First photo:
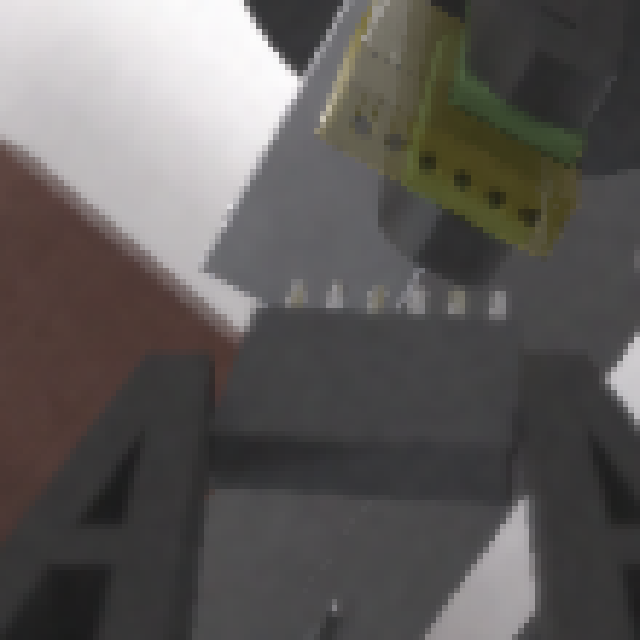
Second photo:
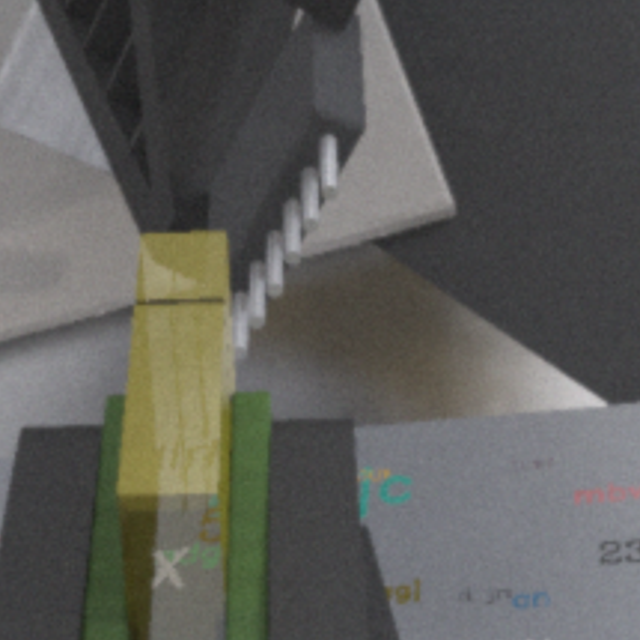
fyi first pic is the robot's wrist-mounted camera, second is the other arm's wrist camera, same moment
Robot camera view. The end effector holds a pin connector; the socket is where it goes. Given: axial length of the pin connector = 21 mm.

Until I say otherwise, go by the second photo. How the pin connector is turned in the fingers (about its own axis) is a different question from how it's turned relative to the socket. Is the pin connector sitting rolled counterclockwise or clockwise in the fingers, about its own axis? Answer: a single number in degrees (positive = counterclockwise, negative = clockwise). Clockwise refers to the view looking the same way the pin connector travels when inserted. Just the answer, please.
0
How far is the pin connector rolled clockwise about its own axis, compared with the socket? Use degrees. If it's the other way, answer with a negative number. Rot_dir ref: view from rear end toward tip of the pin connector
-28
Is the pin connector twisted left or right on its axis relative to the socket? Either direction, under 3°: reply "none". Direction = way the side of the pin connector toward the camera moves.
Right
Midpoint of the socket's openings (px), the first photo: x=446, y=172
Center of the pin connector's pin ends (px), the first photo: x=398, y=293
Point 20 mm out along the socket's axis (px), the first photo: x=420, y=304
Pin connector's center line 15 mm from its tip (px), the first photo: x=372, y=410
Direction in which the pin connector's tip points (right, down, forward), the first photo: [0.11, -0.22, 0.97]
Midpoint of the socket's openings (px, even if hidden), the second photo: x=192, y=358
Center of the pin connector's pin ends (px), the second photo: x=283, y=274
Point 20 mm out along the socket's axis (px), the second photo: x=201, y=178
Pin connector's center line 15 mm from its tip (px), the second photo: x=283, y=148
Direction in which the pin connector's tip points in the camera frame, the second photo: [-0.03, 0.46, -0.89]
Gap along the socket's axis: 8.8 mm
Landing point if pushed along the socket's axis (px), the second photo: x=283, y=358
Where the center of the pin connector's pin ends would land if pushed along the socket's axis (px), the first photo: x=411, y=237
